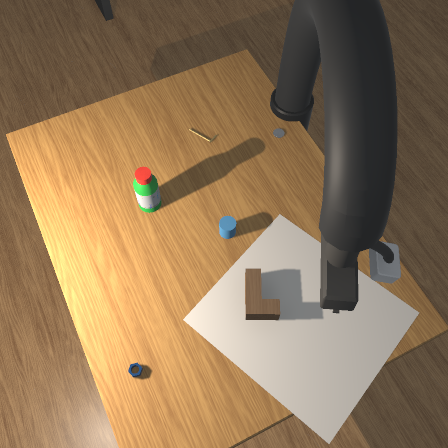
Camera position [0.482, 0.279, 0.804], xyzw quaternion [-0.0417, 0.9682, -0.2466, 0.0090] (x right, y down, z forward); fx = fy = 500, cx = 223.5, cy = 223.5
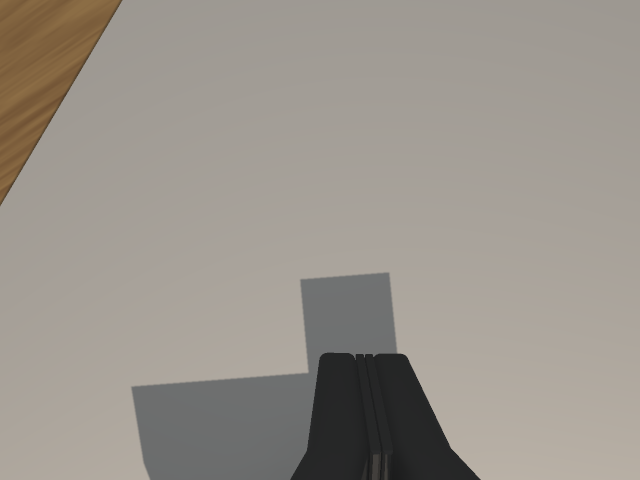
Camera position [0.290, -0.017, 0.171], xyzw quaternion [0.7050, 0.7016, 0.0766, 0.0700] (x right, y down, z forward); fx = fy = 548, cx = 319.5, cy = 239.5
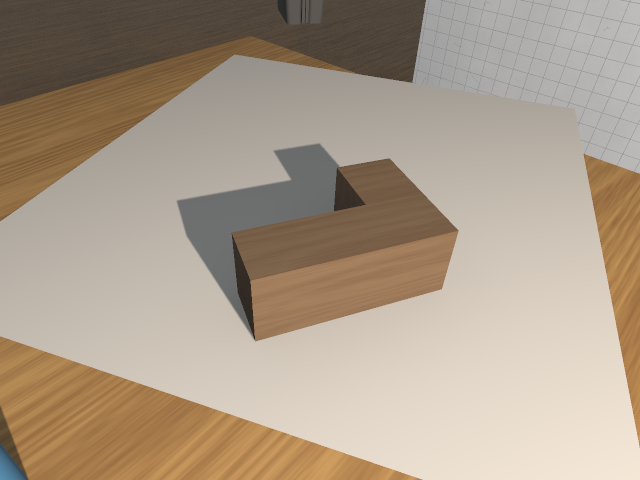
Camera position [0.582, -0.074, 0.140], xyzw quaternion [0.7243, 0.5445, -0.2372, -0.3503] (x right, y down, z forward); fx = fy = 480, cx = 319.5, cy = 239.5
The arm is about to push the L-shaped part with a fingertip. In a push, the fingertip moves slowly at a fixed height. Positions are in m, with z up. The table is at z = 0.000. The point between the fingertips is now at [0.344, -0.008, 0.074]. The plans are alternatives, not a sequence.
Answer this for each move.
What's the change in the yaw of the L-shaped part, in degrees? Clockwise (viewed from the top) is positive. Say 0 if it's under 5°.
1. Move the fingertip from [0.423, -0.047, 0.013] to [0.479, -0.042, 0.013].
-47
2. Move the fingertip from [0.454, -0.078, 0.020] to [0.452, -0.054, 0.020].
0
